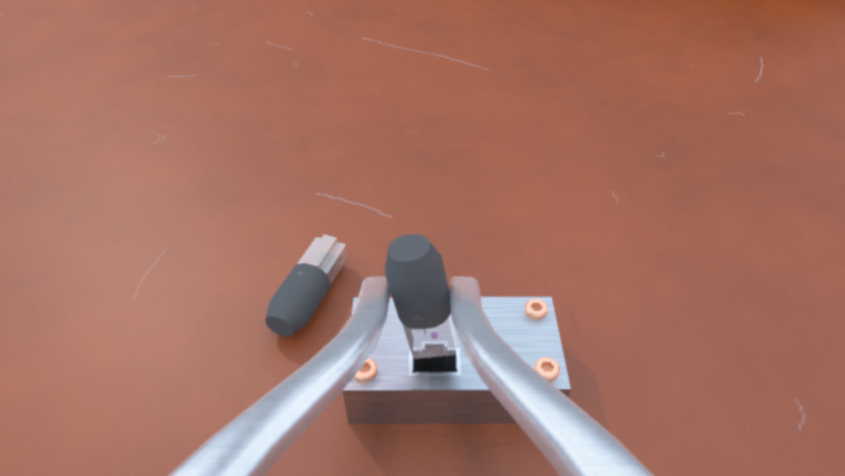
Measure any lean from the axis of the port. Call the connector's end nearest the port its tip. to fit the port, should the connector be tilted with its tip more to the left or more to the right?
left

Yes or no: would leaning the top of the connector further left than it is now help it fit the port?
no
